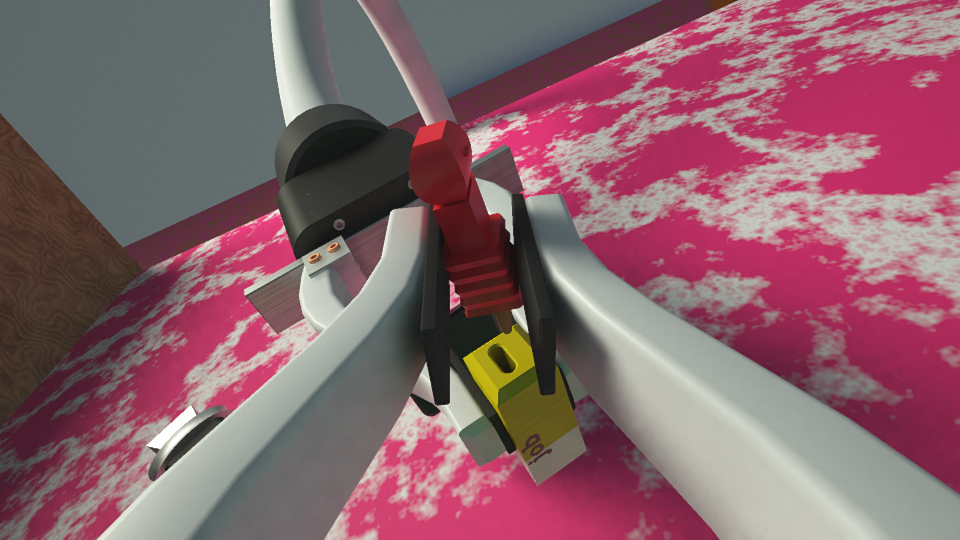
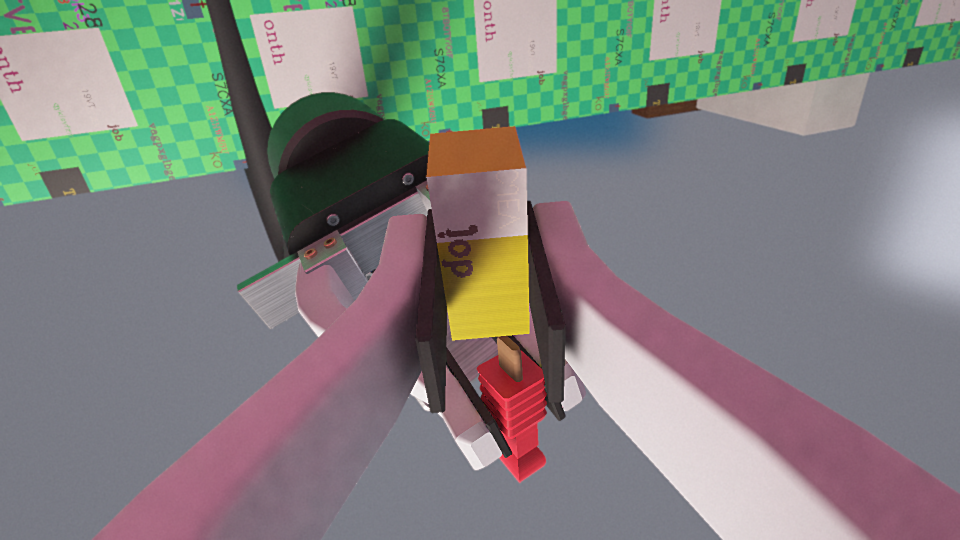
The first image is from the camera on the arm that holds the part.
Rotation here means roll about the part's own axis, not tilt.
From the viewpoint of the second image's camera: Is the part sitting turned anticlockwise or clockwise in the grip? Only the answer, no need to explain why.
anticlockwise
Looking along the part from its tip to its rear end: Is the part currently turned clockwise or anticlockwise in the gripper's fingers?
anticlockwise
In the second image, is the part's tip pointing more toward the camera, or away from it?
toward
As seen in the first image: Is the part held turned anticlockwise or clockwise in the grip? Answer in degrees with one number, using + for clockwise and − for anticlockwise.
7
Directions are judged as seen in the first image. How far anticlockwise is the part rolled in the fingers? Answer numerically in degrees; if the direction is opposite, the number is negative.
-7
